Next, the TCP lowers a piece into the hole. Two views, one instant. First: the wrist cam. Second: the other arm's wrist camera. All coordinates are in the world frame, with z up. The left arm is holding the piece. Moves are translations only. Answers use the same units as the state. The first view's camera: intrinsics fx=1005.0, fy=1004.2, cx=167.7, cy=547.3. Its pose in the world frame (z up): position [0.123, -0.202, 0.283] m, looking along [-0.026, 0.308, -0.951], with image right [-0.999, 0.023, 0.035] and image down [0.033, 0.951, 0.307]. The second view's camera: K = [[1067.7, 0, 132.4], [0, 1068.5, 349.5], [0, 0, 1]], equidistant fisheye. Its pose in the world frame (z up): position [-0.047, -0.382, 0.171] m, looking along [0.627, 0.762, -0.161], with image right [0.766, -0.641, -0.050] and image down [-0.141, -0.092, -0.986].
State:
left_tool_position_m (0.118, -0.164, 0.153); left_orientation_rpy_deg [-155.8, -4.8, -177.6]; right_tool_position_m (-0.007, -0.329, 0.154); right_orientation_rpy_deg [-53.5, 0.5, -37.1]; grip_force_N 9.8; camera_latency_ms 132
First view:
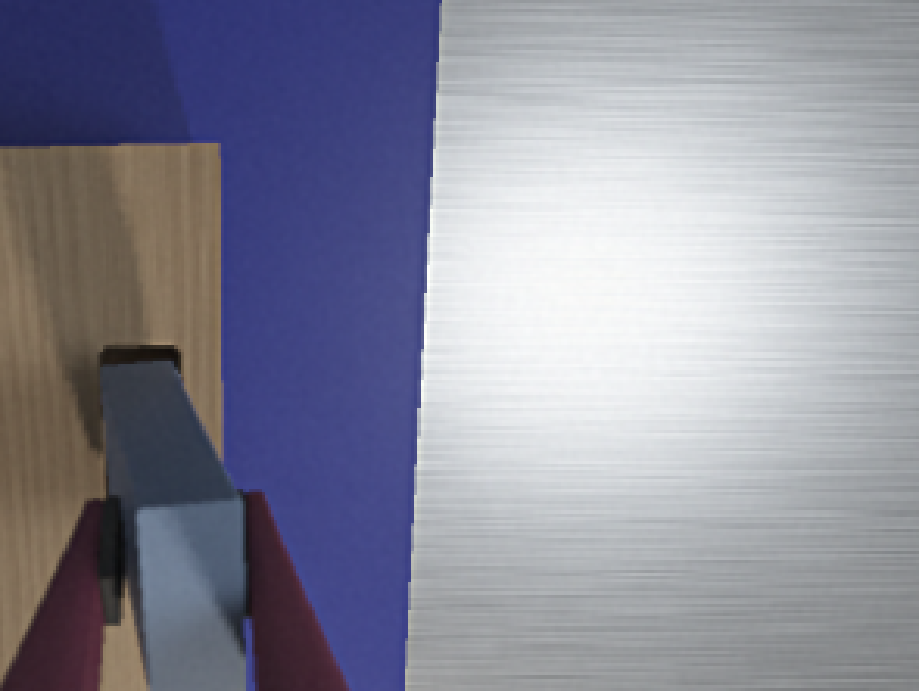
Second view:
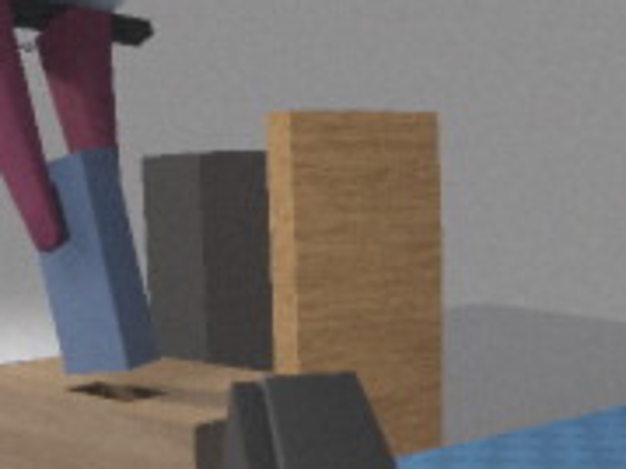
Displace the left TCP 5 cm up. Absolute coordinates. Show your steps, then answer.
Now at (0.118, -0.164, 0.153)
Move by (0.000, 0.000, 0.050)
x: 0.118 + 0.000 = 0.118
y: -0.164 + 0.000 = -0.164
z: 0.153 + 0.050 = 0.203
Final answer: (0.118, -0.164, 0.203)

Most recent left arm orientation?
[-155.8, -4.8, -177.6]
